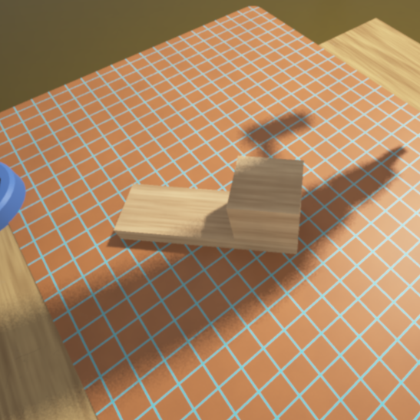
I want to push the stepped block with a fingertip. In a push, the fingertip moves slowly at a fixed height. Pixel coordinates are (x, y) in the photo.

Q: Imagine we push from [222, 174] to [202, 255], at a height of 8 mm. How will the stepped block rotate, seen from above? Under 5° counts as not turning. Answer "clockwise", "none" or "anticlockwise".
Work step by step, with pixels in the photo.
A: In the photo, it goes mostly down.
The center of mass is at [239, 209]. Projected to the push's height, it's at [241, 220].
The push's line passes left of the center of mass.
Pushing down, left of the center of mass, turns it counterclockwise.
Answer: anticlockwise
